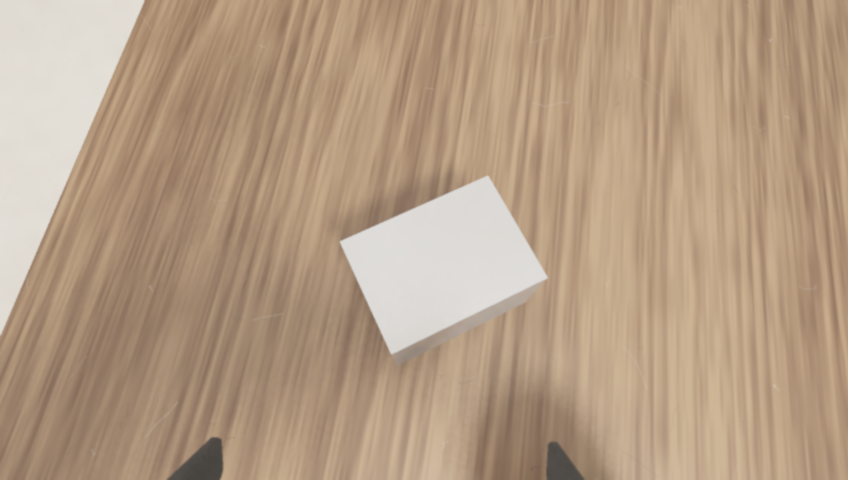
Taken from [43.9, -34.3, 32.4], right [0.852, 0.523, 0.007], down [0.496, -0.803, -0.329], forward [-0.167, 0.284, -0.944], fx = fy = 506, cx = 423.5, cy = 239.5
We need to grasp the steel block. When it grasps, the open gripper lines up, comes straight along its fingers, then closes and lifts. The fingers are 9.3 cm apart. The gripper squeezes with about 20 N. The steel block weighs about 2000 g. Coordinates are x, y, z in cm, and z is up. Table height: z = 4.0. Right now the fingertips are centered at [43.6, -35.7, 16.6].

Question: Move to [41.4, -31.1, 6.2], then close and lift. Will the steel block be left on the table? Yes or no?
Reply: Yes

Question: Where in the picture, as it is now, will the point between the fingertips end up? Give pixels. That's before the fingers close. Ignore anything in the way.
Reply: [412, 333]
